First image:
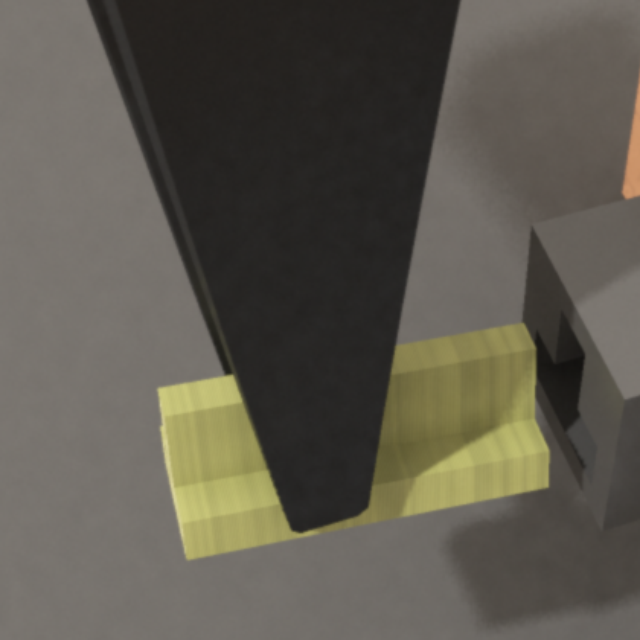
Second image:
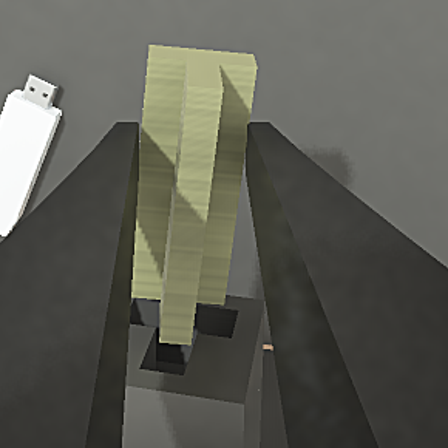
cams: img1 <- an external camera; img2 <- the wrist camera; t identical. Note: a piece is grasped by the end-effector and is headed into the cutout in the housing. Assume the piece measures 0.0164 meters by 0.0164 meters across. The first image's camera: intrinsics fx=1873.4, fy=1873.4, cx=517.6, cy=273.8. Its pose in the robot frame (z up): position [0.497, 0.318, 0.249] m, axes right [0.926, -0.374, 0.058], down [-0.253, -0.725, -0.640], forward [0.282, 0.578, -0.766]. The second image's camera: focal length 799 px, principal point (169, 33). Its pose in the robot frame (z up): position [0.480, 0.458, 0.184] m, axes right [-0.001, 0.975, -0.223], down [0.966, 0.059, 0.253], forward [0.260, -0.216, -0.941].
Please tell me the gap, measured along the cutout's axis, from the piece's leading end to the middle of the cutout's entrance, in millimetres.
4.8 mm

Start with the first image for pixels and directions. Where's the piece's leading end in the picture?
(528, 389)

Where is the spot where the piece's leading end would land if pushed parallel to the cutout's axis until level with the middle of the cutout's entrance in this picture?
(566, 378)

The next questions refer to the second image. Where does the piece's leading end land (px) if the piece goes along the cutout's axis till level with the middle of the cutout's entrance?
(174, 336)

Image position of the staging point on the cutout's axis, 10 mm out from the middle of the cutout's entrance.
(174, 281)

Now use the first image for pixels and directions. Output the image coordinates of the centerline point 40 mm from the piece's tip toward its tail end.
(186, 454)

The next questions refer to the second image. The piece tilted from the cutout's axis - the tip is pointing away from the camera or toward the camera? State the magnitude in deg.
away, 2 degrees

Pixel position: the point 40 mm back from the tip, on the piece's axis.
(201, 79)

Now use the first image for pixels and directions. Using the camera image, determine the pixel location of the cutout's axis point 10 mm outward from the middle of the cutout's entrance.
(487, 402)

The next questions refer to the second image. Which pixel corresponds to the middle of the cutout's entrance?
(174, 335)

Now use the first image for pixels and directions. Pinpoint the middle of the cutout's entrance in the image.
(567, 379)

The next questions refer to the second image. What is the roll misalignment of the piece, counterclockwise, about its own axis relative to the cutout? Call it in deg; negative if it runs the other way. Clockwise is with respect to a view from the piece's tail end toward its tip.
13

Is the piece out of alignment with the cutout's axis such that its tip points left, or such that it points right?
left

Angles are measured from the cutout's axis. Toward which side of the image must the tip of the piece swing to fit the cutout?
Right

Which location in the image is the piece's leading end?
(175, 310)
